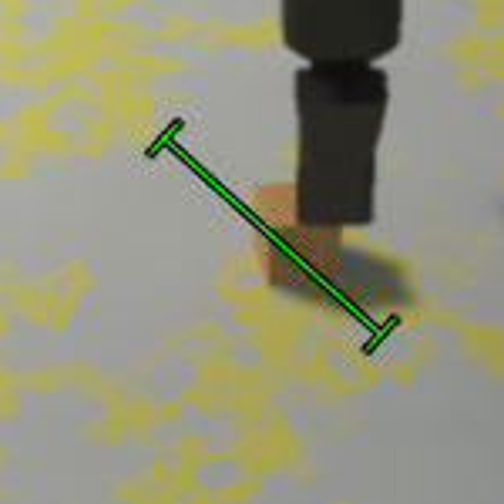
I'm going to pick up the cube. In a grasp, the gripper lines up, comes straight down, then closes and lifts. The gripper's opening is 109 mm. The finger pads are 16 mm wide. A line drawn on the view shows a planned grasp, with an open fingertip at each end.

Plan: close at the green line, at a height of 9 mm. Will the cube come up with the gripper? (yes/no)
yes
